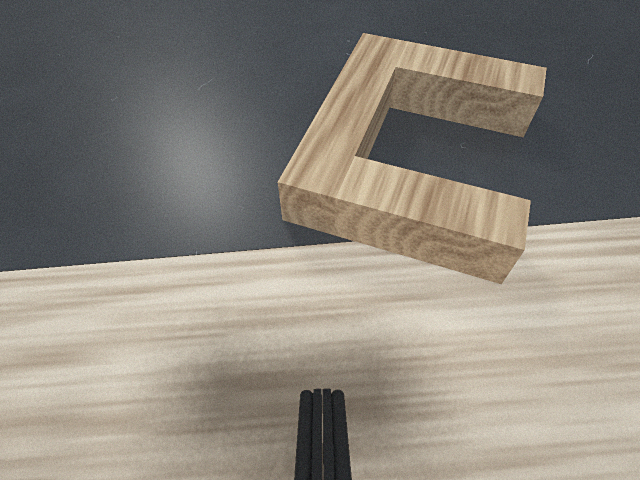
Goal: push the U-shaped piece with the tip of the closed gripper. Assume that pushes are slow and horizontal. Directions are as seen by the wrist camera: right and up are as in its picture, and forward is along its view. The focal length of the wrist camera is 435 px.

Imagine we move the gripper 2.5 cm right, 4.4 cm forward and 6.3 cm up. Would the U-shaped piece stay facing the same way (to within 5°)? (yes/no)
yes

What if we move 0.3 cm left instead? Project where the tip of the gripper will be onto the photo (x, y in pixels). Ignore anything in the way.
(309, 425)
